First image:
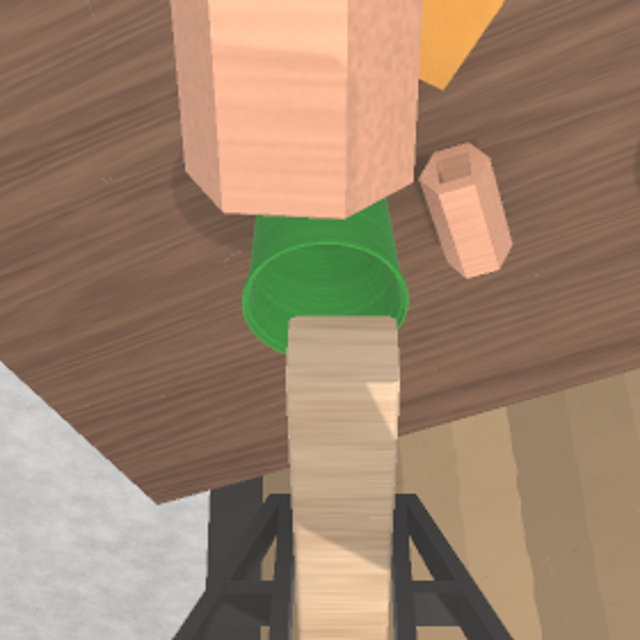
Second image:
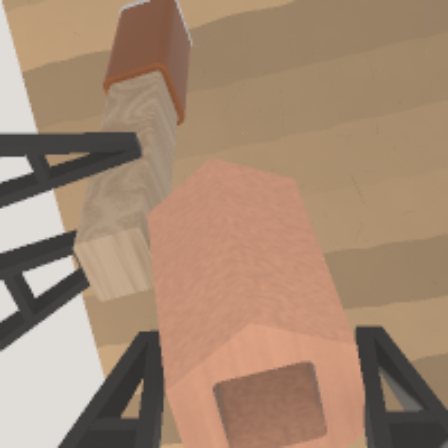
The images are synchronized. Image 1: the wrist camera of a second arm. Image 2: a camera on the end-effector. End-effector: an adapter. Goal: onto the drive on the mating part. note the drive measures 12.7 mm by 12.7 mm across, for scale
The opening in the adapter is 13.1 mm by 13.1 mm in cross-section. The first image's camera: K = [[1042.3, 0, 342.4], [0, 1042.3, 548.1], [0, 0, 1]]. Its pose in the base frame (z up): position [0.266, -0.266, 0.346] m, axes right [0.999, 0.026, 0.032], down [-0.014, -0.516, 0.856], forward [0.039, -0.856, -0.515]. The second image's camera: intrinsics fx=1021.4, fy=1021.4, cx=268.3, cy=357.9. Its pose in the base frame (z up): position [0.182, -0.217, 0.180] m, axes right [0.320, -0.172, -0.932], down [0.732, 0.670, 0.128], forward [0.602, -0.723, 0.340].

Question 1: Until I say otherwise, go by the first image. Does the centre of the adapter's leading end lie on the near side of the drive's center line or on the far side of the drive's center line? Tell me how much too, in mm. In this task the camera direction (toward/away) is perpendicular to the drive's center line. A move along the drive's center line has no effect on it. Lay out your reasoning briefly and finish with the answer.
The first image: leading end at x=298, y=178, drive at x=342, y=348
The second image: leading end at x=229, y=233, drive at x=118, y=265
Let g be the gap along the axis, d the offset away from the first image's camera, and s the offset to the right in the first image
s ≈ -4.9 mm
In the first image it looks 20.5 mm out along the axis: 0.82 g + 0.58 d + 0.01 s = 20.5
In the second image it looks 17.1 mm across the axis (right is positive): 0.86 d + 0.51 s = 17.1
Solving: g = 8.9 mm, d = 22.8 mm
Final answer: 22.8 mm to the far side

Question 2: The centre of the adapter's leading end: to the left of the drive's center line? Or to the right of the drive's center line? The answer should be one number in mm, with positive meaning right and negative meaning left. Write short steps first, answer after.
Leading end at x=298, y=178, drive at x=342, y=348
Gap along the axis ≈ 9.1 mm
Pushed straight on, it lands at x=300, y=245
Its miss has a component of 40.2 px left
Scale that way ≈ 8.21 px/mm
Offset = 40.2 / 8.21 = 4.9 mm
Final answer: -4.9

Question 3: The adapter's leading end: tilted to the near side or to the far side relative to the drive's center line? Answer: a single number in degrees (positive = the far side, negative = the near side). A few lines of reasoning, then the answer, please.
If it were straight, the adapter would be seen about 63° from end-on
It's seen about 70° from end-on
Its rear end leans 70 - 63 = 7° to the far side, so its leading end points to the near side
Final answer: -7
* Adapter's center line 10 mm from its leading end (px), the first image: x=296, y=93
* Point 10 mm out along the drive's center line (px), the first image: x=342, y=271
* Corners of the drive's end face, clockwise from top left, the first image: x=289, y=316, x=396, y=316, x=400, y=382, x=285, y=382
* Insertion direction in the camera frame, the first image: [0.00, 0.69, 0.72]
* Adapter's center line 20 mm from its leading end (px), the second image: x=245, y=298
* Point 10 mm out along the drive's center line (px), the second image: x=113, y=297
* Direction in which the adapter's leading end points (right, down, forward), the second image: [-0.15, -0.58, 0.80]
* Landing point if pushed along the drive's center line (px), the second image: x=229, y=206
